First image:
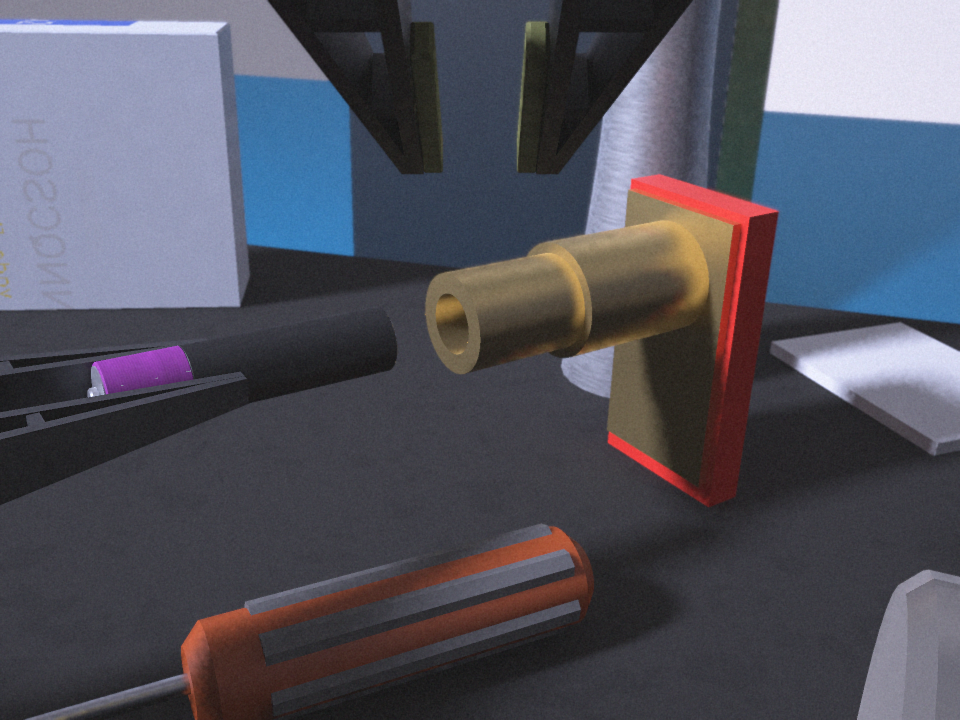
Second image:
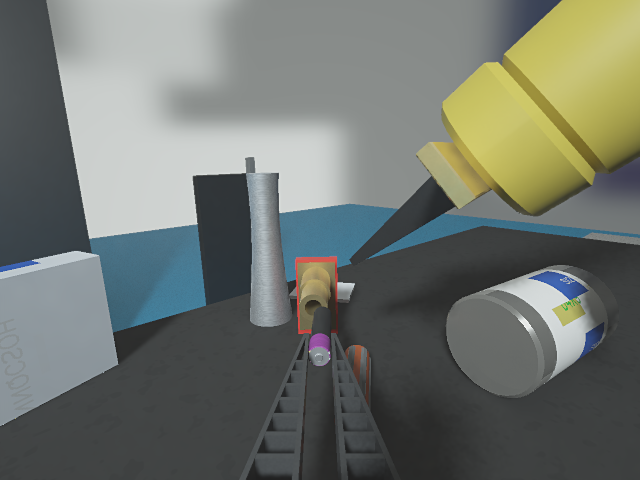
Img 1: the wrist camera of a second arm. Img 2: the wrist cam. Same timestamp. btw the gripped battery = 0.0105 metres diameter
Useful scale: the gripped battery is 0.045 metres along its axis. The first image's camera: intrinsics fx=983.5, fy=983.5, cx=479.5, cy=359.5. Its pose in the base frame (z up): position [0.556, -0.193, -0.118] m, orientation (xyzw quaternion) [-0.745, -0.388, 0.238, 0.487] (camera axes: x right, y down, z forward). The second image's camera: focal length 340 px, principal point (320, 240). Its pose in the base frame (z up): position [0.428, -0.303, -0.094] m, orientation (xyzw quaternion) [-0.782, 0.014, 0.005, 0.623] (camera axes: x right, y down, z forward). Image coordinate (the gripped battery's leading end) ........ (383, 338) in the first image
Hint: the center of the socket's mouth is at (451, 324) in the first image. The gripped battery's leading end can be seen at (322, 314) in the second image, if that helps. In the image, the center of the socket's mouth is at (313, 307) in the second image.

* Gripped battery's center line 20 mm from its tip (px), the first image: (265, 363)
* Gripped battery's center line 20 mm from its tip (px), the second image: (321, 331)
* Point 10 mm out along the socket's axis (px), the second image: (312, 314)
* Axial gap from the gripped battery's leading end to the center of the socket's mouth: 16.9 mm
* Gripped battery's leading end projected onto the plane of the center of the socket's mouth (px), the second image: (323, 302)
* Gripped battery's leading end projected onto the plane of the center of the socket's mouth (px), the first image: (471, 318)
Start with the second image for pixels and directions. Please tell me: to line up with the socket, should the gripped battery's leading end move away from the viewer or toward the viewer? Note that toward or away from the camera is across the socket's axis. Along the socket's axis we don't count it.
Away
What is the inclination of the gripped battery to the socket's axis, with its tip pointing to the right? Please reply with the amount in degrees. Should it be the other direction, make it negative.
1
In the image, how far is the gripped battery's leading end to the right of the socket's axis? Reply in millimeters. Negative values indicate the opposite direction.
6.0
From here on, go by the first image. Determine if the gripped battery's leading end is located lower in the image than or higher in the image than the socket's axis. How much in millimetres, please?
Higher, 0.2 mm
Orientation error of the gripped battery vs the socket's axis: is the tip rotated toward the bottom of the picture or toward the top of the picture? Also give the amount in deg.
Down, 1 deg
